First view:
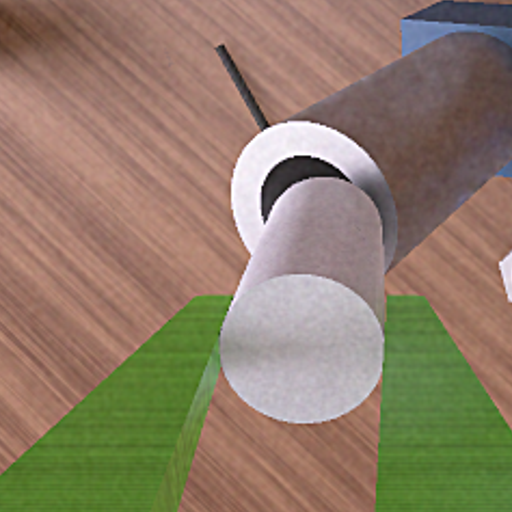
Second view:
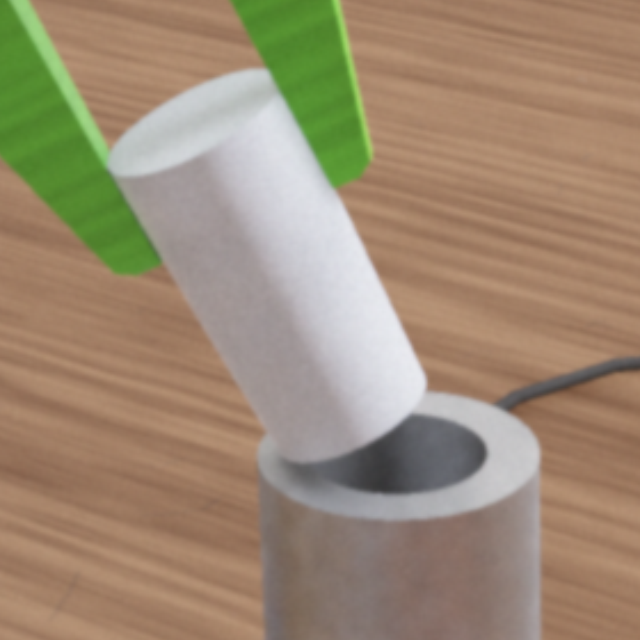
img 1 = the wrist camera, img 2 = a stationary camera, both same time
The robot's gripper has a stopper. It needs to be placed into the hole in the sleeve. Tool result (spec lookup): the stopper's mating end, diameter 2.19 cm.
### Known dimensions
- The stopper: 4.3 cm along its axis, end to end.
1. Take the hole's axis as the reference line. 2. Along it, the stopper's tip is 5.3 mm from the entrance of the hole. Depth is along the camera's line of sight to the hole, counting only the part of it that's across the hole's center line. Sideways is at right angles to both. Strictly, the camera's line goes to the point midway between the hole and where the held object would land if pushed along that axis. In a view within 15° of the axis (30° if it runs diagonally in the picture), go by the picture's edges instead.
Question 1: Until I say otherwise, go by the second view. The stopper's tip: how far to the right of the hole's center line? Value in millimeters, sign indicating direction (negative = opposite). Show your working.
Tip at (350, 413), hole at (397, 452)
Gap along the axis ≈ 5.3 mm
Pushed straight in, it lands at (351, 451)
Its miss has a component of 45.8 px to the left
Scale that way ≈ 8.11 px/mm
Offset = 45.8 / 8.11 = 5.6 mm
Answer: -5.6

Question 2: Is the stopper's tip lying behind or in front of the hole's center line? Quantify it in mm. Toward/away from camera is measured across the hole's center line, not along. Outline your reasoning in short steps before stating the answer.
The second view: tip at (350, 413), hole at (397, 452)
The first view: tip at (325, 230), hole at (311, 213)
Let g be the gap along the axis, d the offset away from the second view's camera, and s the offset to the right in the second view
s ≈ -5.6 mm
In the second view it looks 4.9 mm out along the axis: 0.89 g + 0.46 d = 4.9
In the first view it looks 3.9 mm across the axis (down is positive): 0.79 d - 0.62 s = 3.9
Solving: g = 5.2 mm, d = 0.5 mm
Answer: 0.5 mm behind

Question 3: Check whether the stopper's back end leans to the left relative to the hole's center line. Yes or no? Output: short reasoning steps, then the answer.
Tip at (350, 413)
30 mm back along its center line: (242, 212)
If it were straight, that would be at (344, 189)
The difference has a component of 103.4 px to the left
At about 8.33 px/mm, that's 103.4 / 8.33 = 12.4 mm
Its back end leans asin(12.4 / 30) = 24° that way, so its tip points to the right
Answer: yes
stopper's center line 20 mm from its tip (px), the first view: (315, 279)
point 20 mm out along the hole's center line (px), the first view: (252, 254)
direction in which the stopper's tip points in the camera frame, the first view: [0.00, -0.29, 0.96]
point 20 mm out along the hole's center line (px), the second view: (394, 306)
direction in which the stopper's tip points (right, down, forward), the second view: [0.47, 0.83, 0.31]
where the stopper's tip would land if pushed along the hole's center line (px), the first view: (339, 219)

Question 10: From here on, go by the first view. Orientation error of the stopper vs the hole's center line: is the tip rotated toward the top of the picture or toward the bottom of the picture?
up

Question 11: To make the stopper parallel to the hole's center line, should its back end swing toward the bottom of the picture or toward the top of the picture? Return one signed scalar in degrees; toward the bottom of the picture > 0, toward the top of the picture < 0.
-15

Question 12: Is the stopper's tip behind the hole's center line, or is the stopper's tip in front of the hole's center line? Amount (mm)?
4.1 mm in front

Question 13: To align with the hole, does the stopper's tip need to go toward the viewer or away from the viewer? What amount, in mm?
4.1 mm away
